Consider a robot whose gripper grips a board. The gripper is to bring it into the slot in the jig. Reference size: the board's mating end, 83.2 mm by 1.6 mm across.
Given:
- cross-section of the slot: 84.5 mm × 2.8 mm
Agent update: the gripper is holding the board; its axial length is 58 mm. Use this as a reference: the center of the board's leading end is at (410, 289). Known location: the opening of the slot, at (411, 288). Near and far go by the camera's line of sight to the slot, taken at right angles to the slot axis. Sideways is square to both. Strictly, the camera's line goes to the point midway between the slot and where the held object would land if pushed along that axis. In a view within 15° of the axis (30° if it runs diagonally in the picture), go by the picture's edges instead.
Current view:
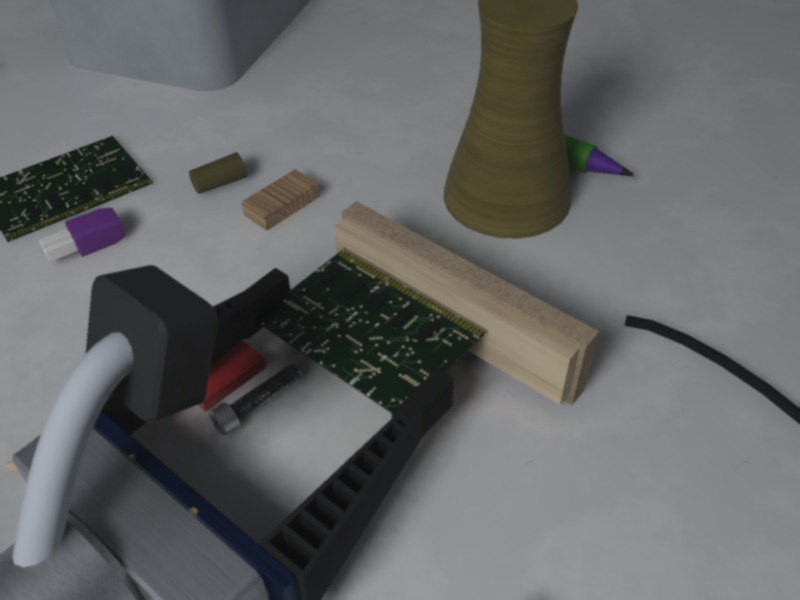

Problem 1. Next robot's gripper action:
It's lined up and straight, so slide it straight in.
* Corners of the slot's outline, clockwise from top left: (344, 247), (486, 329), (486, 333), (344, 251)
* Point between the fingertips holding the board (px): (359, 333)
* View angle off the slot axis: 57°
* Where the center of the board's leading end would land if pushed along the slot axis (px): (411, 288)
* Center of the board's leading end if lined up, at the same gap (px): (410, 289)
